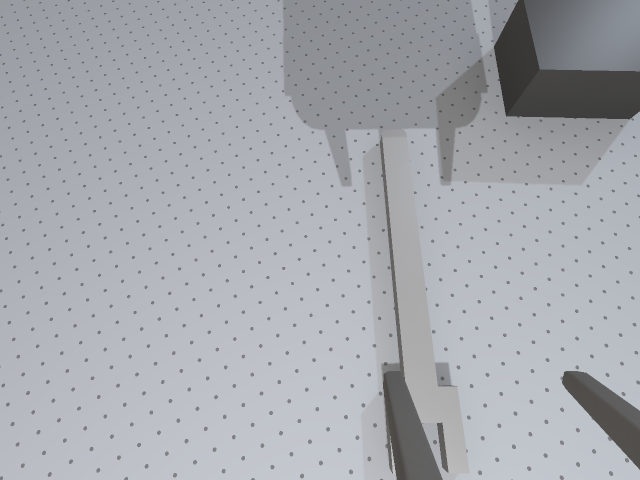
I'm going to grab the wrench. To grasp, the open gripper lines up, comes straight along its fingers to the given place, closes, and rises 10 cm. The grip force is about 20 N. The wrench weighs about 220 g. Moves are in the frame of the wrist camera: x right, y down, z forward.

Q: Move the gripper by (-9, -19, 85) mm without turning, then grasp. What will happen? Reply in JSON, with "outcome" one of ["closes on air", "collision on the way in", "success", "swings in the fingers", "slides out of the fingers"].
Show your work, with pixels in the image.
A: Open fingertips: (346, 279) and (432, 278)
Their height above the table: 6 mm
Way in: clear.
The fingers overlap it by 5 mm from their tips.
Width at the pads: 15 mm
Once gripped, the pads press on it head-on.
Weight: about 220 g
Center of mass: (408, 288)
The pads can hold that.
Answer: {"outcome": "success"}
